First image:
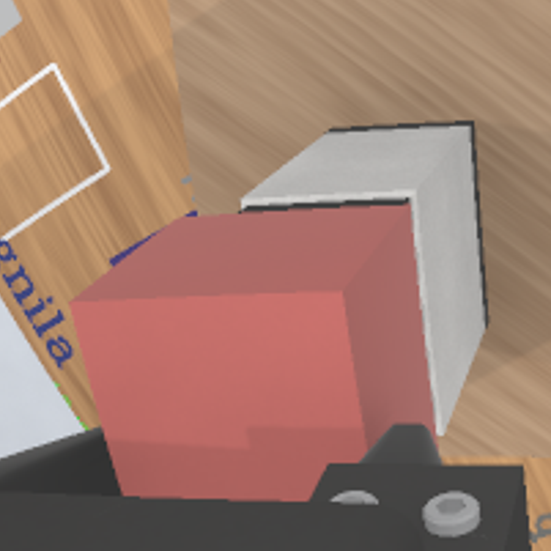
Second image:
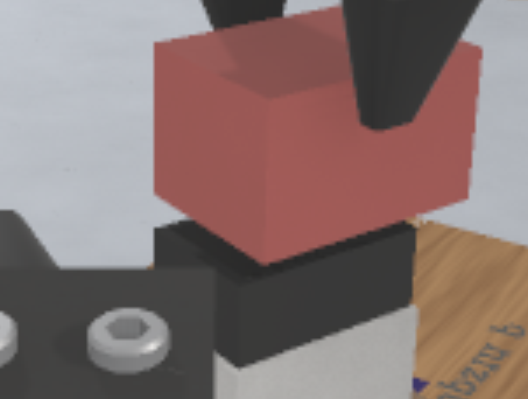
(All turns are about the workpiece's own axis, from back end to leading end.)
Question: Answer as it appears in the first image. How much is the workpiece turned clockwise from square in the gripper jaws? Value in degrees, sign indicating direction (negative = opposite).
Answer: 0.0

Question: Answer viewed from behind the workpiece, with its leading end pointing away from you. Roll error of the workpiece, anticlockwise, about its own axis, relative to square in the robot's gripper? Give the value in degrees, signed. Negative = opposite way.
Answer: 0.0
